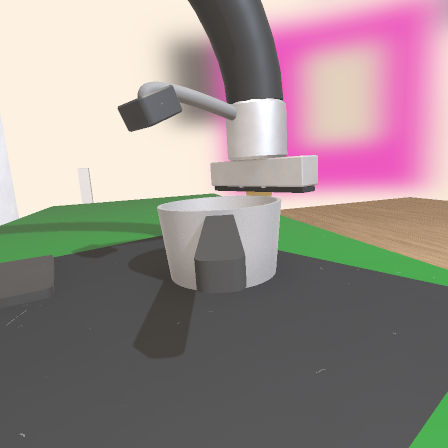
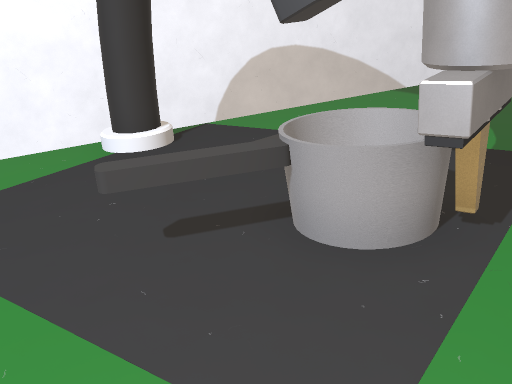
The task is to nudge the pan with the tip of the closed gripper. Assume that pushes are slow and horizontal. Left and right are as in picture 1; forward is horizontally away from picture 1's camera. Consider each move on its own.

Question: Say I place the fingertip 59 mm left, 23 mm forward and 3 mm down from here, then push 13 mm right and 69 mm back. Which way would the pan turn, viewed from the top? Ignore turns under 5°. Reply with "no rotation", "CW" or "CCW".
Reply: no rotation

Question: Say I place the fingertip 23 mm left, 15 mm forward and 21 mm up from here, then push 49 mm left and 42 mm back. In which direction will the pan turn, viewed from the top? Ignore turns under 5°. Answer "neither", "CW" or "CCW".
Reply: CCW

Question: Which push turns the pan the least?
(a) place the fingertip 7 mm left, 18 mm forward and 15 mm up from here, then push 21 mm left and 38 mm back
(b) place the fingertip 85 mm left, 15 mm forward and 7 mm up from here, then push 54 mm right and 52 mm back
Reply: (a)

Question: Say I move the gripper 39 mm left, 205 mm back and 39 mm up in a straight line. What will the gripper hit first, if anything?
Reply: The pan
